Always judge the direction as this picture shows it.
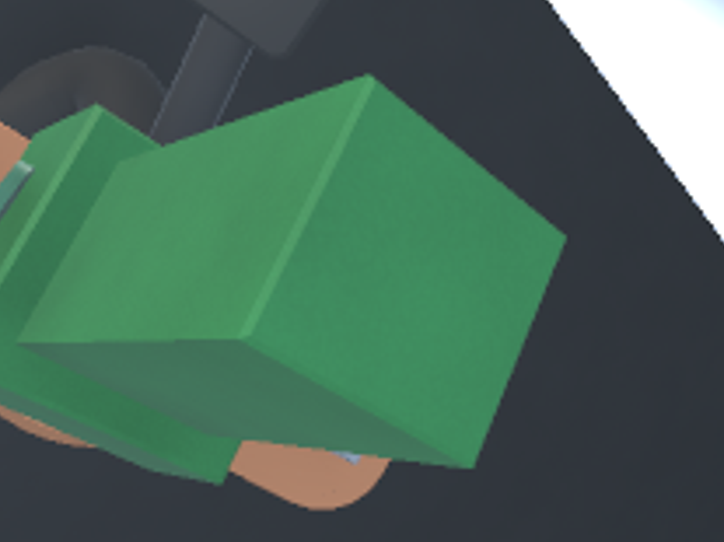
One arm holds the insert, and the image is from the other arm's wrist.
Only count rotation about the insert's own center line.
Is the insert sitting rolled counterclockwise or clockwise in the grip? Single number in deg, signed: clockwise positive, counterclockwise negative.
-4

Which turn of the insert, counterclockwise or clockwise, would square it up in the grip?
clockwise
